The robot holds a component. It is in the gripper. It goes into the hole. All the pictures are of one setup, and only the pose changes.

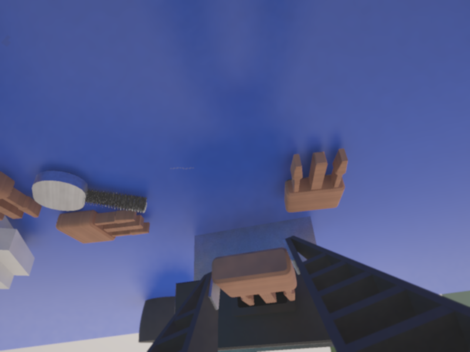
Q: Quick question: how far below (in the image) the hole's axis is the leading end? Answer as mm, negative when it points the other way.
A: 0
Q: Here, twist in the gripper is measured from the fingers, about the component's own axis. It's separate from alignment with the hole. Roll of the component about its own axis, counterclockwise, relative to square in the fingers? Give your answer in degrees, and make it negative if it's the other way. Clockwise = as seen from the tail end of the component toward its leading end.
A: -15
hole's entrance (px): (261, 297)
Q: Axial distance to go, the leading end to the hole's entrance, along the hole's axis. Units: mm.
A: Unclear when looking along the axis: probably 0 to 12 mm. A side view would help.

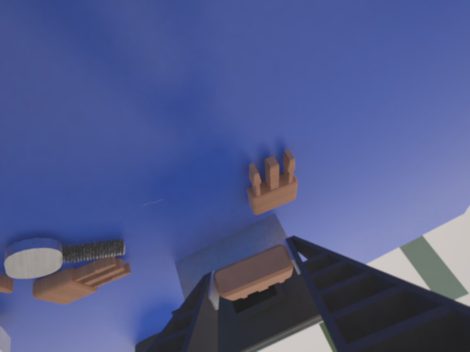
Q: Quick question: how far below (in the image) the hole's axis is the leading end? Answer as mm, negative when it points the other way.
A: -4
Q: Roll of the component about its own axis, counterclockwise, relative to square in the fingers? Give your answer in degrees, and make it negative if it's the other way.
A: 0
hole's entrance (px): (254, 297)
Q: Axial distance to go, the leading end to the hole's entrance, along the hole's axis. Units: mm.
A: Unclear when looking along the axis: probably 8 to 24 mm. A side view would help.

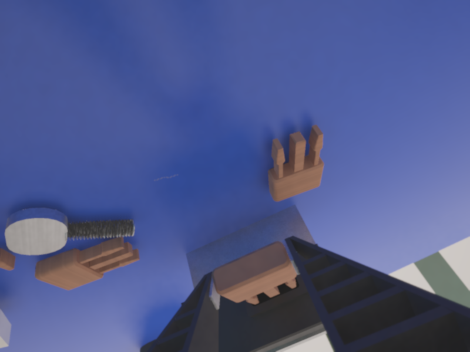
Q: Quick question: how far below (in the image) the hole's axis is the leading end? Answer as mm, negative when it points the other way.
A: 0
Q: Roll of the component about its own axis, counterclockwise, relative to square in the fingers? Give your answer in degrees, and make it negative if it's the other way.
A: 0
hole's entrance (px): (273, 289)
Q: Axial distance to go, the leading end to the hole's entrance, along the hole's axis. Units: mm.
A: Unclear when looking along the axis: probably 0 to 9 mm. A side view would help.
